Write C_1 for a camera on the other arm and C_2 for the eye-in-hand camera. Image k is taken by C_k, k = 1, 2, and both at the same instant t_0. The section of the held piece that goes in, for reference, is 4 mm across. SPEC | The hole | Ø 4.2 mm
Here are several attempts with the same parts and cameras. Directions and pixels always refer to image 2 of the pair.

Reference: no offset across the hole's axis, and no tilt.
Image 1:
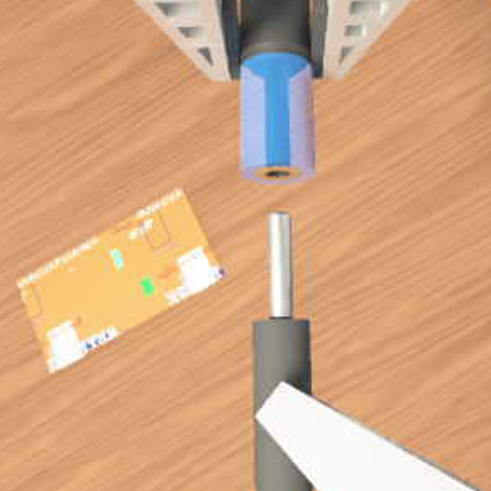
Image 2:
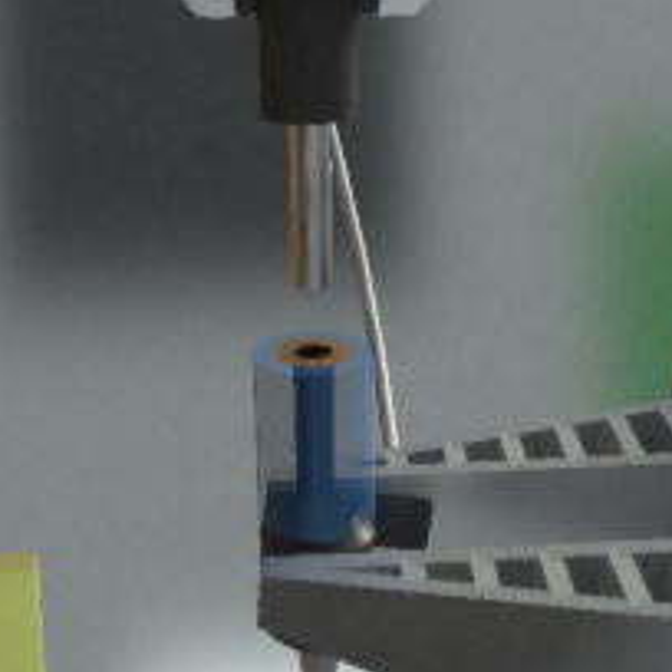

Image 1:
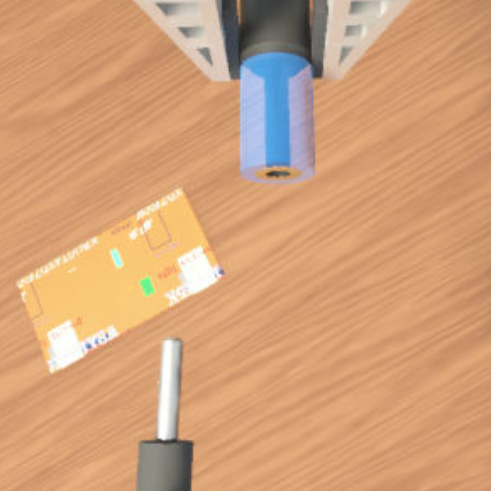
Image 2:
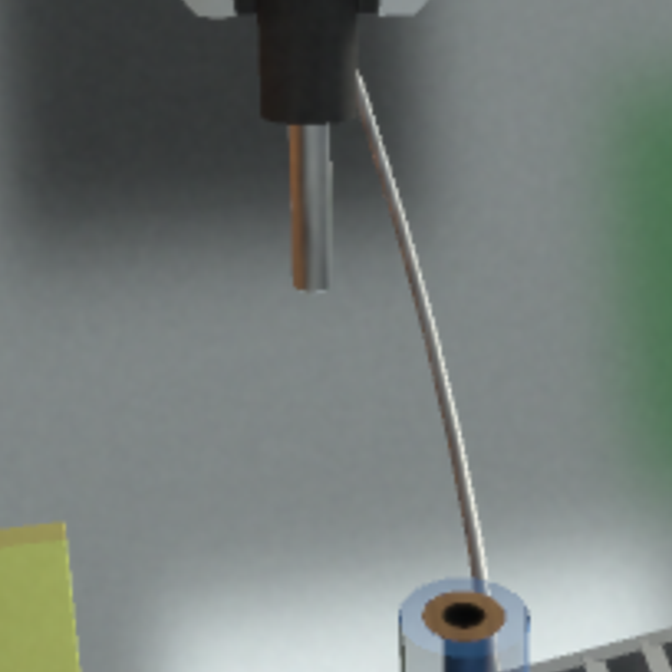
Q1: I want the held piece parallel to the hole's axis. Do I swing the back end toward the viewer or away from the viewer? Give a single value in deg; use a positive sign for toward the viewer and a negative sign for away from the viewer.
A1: +3
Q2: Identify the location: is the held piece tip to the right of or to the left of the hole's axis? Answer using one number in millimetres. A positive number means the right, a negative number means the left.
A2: -14.1
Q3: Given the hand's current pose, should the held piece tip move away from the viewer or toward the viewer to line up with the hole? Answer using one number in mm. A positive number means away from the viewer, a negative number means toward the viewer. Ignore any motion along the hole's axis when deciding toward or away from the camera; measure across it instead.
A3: -19.1
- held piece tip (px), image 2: (312,290)
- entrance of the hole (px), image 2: (463,615)

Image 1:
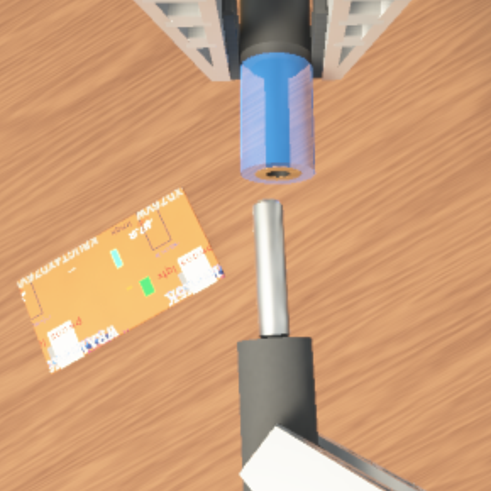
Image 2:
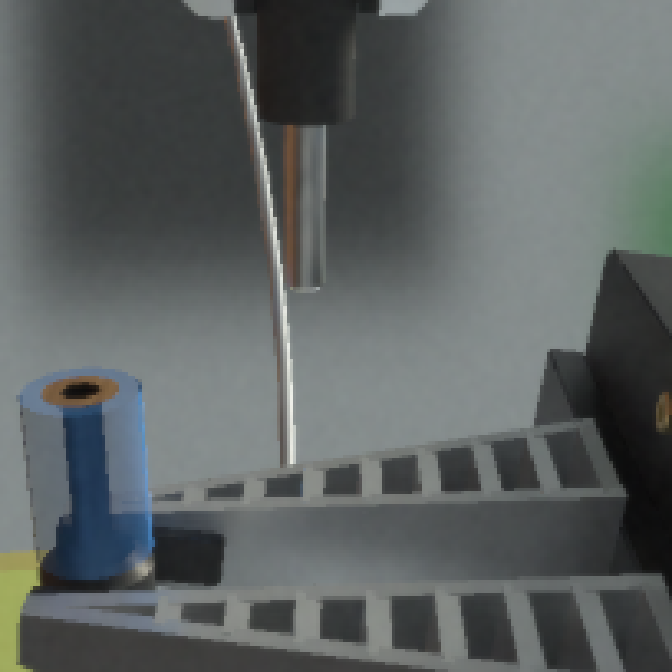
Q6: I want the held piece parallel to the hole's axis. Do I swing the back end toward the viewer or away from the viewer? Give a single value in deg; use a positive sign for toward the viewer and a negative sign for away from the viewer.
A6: -2
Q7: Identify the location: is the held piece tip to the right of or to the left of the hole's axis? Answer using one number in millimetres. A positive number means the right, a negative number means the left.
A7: +23.7
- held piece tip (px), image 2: (304,287)
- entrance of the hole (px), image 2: (80,391)

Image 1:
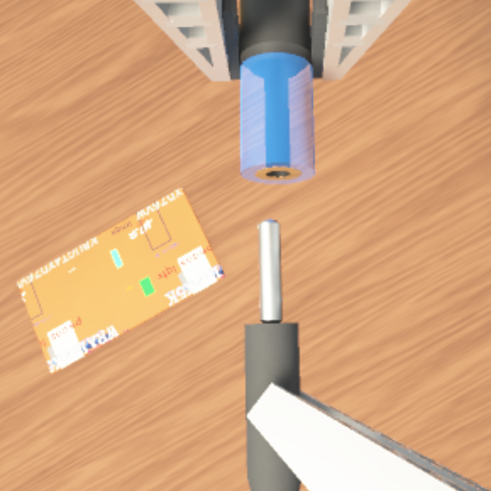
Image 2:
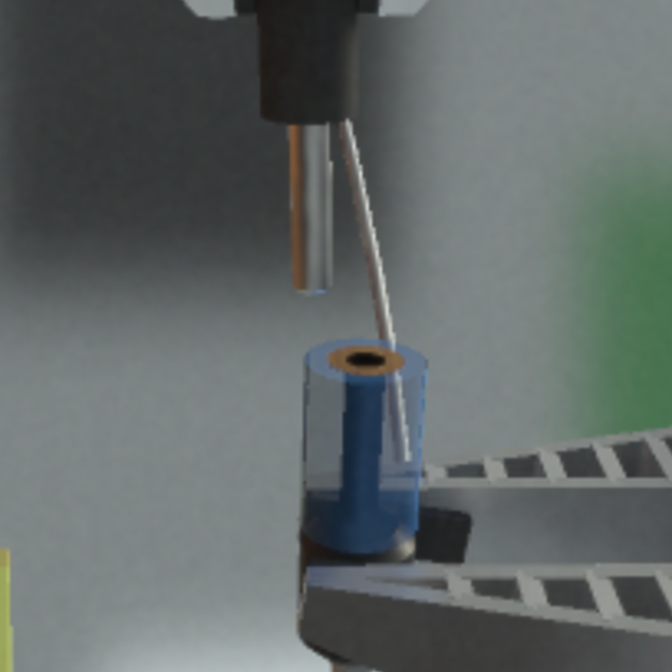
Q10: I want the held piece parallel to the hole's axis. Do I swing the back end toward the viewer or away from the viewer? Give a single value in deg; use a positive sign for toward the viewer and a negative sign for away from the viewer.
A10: 0
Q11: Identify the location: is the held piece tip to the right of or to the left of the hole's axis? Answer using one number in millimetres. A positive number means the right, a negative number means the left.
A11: -5.8
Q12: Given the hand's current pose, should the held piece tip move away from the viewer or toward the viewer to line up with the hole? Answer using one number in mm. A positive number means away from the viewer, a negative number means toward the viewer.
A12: -1.6
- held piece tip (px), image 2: (312,290)
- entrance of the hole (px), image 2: (365,360)

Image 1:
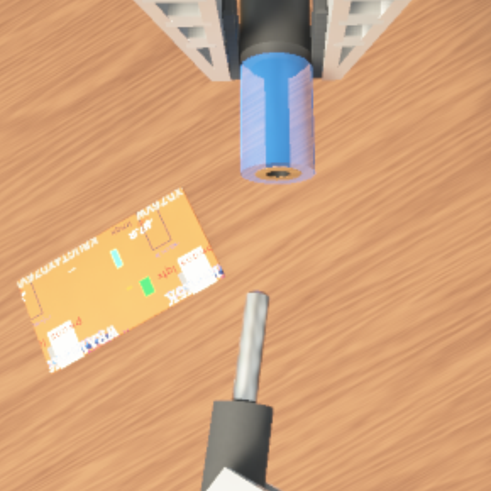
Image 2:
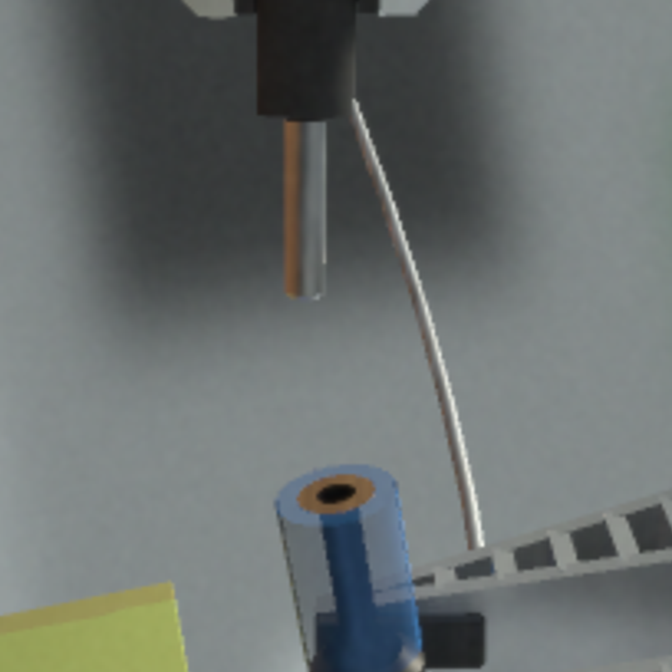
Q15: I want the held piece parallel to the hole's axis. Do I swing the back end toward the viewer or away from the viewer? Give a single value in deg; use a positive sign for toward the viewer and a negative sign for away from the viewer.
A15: +7
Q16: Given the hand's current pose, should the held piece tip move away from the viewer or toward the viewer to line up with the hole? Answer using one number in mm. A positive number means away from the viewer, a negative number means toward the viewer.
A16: -3.7
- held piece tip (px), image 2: (304,298)
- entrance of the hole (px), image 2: (336,493)
